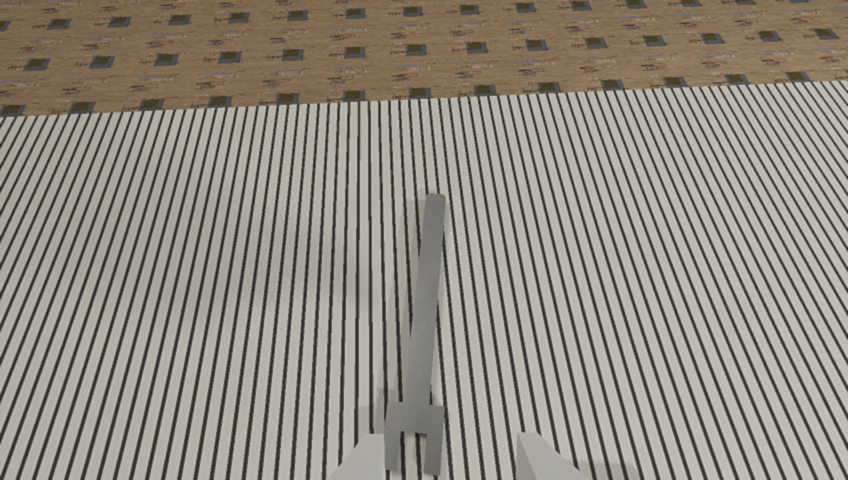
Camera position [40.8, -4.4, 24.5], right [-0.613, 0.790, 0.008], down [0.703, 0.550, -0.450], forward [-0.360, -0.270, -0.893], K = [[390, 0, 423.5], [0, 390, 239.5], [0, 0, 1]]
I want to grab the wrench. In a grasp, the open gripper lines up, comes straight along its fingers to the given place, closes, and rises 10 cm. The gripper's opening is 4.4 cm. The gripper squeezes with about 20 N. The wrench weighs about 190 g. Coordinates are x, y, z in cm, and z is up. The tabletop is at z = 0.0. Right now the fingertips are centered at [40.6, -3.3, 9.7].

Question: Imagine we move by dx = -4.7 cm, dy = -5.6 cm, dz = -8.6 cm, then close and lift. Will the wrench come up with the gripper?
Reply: Yes
